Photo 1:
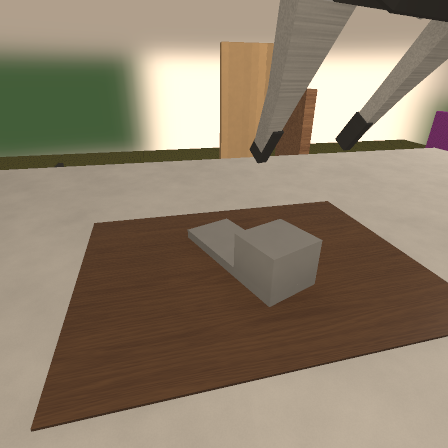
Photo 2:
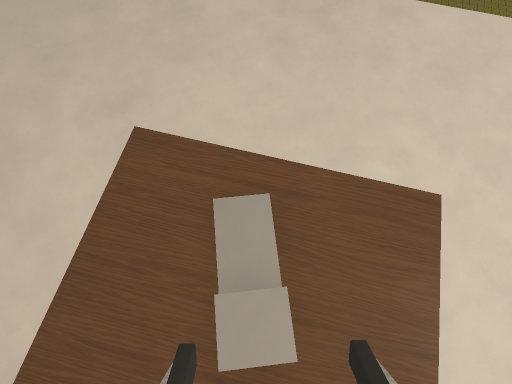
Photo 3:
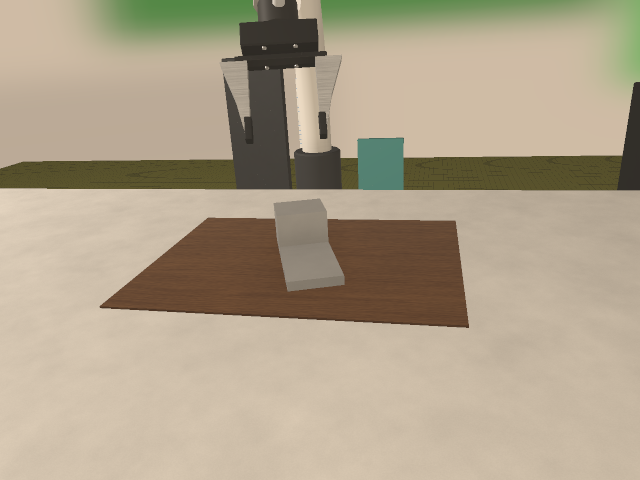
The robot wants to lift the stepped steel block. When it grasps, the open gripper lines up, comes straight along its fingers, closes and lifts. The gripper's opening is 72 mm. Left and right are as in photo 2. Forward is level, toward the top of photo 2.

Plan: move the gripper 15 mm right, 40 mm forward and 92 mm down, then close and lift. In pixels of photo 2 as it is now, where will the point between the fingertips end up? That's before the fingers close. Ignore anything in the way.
(282, 283)

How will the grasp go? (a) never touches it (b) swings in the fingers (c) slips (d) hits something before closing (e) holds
d

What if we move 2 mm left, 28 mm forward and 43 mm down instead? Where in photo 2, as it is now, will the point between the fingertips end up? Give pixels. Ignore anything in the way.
(264, 295)

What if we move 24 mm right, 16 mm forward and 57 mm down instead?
(302, 315)

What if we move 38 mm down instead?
(268, 345)
